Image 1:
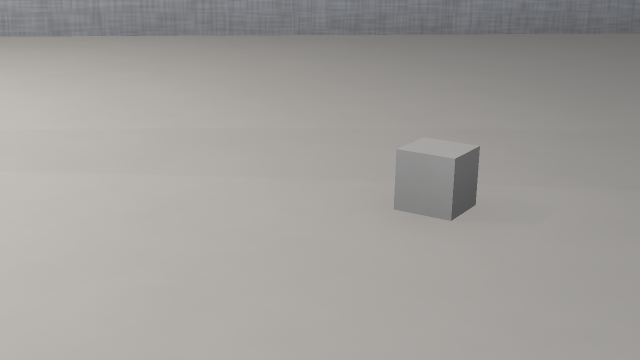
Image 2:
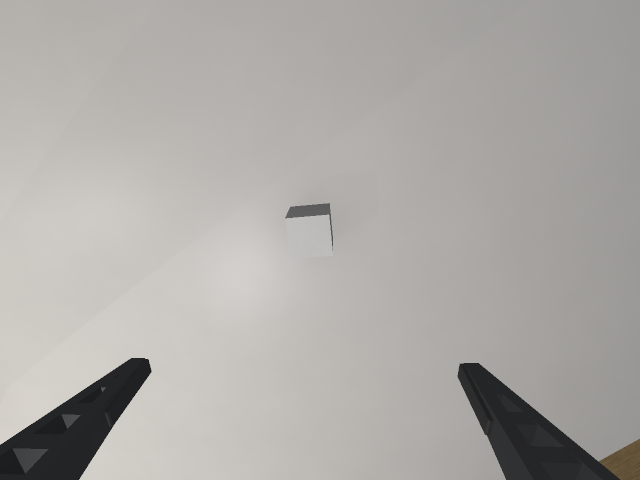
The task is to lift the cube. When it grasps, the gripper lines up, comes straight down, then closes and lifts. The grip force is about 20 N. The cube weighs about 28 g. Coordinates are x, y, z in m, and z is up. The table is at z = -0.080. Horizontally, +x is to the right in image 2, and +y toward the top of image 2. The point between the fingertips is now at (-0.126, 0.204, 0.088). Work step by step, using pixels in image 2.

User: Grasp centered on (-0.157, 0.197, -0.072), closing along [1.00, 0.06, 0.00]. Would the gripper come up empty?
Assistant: Open fingertips: (221, 226) and (341, 221)
Their height above the table: 0.008 m
Way in: clear.
The fingers overlap it by 0.023 m from their tips.
Width at the pads: 0.031 m
Once gripped, the pads press on it about 5° from head-on.
Weight: about 28 g
Center of mass: (310, 230), 0.004 m horizontally from the middle of where it's gripped
The pads can hold that.
Answer: No.
